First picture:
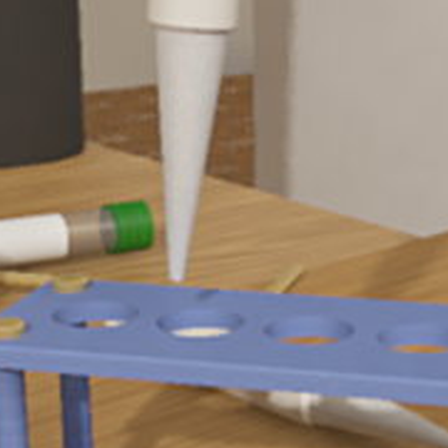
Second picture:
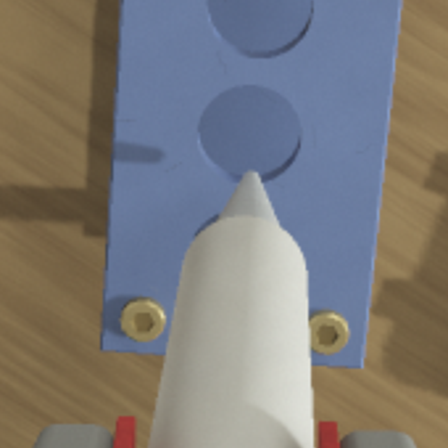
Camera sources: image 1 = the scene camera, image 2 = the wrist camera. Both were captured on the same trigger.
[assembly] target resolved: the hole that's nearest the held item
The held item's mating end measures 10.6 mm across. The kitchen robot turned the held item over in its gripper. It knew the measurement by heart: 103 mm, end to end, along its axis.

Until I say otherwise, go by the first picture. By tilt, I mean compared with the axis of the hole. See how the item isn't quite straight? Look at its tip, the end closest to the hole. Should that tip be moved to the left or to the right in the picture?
Right
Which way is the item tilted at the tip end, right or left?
Left
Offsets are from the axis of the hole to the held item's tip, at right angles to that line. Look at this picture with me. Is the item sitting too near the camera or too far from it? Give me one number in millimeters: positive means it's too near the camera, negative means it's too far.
-1 mm
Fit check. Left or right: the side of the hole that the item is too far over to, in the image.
Left
